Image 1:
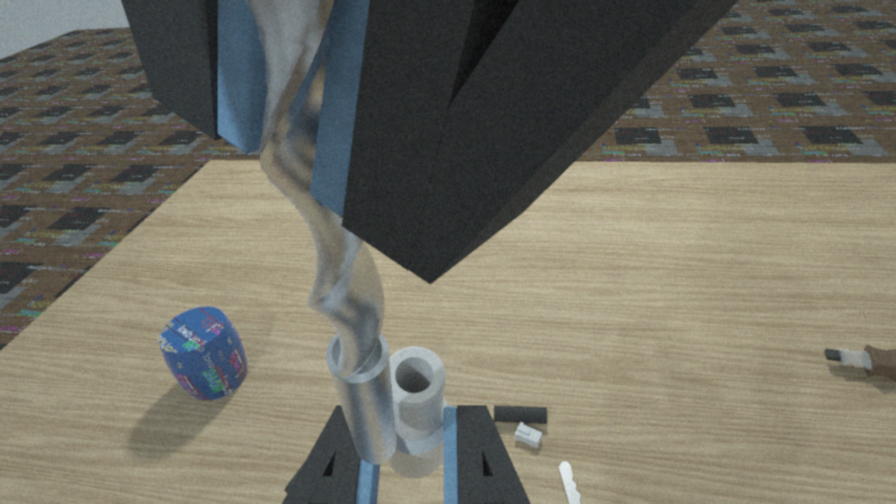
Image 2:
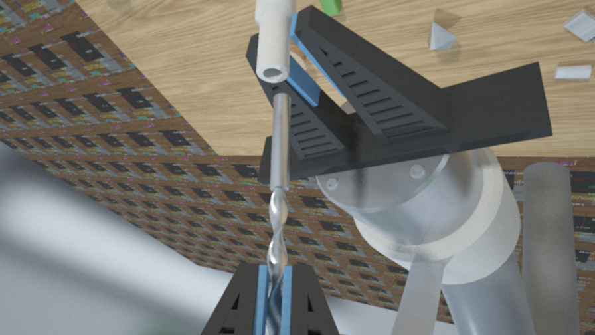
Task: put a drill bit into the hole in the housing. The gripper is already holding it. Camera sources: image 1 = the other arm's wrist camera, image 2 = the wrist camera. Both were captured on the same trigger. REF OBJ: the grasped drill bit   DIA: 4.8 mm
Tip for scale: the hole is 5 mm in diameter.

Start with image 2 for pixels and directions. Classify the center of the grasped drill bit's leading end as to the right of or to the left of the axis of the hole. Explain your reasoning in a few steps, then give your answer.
Leading end at (282, 96), hole at (272, 74)
Gap along the axis ≈ 0.5 mm
Pushed straight in, it lands at (282, 95)
Its miss has a component of 10.7 px right
Scale that way ≈ 3.73 px/mm
Offset = 10.7 / 3.73 = 2.9 mm
Final answer: right
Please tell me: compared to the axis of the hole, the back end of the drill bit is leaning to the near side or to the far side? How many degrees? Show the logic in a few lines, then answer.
If it were straight, the drill bit would be seen about 58° from end-on
It's seen about 58° from end-on
Its back end leans 58 - 58 = 0°
Final answer: 0°
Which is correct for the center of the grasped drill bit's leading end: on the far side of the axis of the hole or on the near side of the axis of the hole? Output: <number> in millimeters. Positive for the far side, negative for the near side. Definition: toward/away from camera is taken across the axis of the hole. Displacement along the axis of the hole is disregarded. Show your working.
Image 2: leading end at (282, 96), hole at (272, 74)
Image 1: leading end at (376, 444), hole at (414, 374)
Let g be the gap along the axis, d the offset away from image 2's camera, and s the offset to the right in image 2
s ≈ 2.9 mm
In image 2 it looks 5.9 mm out along the axis: 0.81 g + 0.58 d - 0.01 s = 5.9
In image 1 it looks -8.0 mm out along the axis: 0.37 g - 0.67 d - 0.65 s = -8.0
Solving: g = 0.6 mm, d = 9.4 mm
Final answer: 9.4
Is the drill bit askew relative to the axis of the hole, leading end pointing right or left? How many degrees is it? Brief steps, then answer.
Leading end at (282, 96)
50 mm back along its center line: (276, 283)
If it were straight, that would be at (273, 283)
The difference has a component of 2.7 px right
At about 4.32 px/mm, that's 2.7 / 4.32 = 0.6 mm
Its back end leans asin(0.6 / 50) = 1° that way, so its leading end points left
Final answer: 1° left
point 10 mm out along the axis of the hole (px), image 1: (413, 341)
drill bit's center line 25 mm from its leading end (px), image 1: (359, 363)
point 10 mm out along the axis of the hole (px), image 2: (270, 108)
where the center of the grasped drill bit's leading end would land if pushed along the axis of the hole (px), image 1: (376, 445)
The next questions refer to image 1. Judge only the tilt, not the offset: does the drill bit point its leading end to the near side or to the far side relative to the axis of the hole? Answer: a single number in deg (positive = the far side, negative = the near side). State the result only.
1
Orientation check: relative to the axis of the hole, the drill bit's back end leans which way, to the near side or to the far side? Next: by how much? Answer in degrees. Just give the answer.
1° to the near side
